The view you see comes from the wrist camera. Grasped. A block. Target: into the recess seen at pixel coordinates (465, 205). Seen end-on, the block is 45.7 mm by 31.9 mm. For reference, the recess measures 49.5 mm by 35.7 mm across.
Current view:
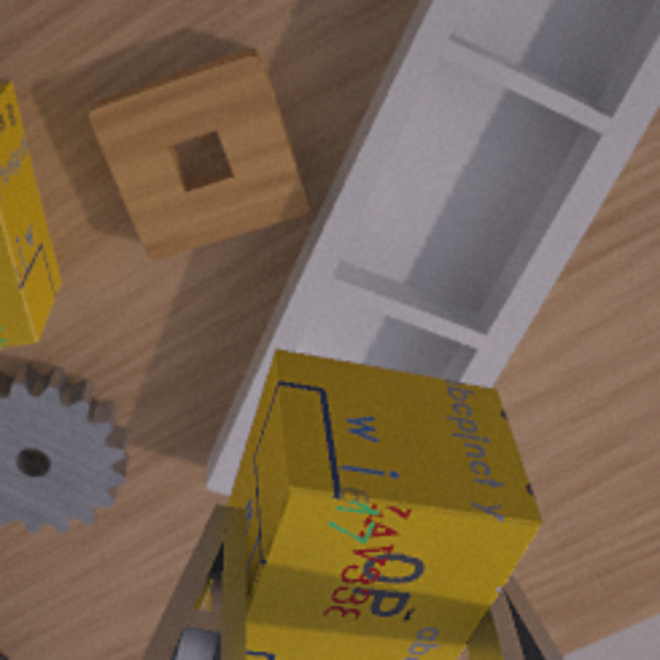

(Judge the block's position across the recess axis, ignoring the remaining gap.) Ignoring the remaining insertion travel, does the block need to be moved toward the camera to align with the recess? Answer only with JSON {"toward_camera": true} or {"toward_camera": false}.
{"toward_camera": true}

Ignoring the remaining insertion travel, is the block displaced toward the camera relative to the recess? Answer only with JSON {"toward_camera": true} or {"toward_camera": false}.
{"toward_camera": false}

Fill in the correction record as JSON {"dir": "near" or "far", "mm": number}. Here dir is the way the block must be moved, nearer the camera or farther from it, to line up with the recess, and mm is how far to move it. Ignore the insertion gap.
{"dir": "near", "mm": 11}

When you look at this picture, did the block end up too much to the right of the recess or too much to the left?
left

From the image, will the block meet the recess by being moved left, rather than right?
No

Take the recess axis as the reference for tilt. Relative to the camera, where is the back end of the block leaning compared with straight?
Away from the camera

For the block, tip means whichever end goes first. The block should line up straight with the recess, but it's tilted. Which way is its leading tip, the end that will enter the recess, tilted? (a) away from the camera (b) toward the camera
b

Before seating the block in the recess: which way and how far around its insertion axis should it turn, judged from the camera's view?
clockwise 7.4°
